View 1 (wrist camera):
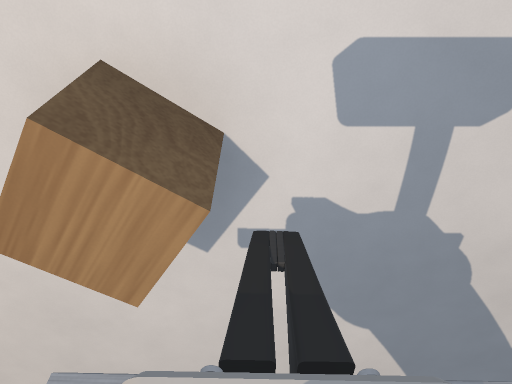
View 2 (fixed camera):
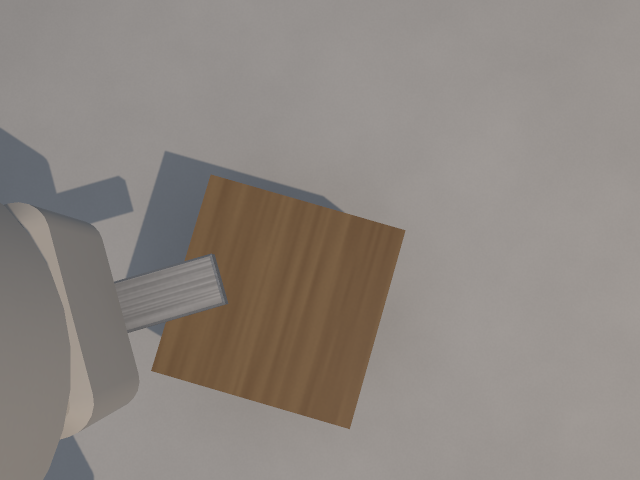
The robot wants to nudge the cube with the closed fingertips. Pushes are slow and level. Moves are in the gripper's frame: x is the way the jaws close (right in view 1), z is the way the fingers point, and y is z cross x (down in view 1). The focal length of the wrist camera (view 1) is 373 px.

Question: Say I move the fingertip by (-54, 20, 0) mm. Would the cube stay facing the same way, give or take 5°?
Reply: No

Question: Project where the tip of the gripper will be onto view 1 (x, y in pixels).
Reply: (141, 269)

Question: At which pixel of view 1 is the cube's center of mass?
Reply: (118, 182)

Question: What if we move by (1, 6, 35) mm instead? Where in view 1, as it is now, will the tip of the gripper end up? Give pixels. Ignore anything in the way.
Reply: (273, 195)

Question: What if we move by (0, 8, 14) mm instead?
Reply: (273, 226)

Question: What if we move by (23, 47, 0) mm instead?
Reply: (320, 314)

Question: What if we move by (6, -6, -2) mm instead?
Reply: (292, 226)

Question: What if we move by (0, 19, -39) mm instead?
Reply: (277, 360)

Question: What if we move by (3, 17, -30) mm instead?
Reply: (283, 332)

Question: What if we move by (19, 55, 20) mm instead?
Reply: (305, 292)
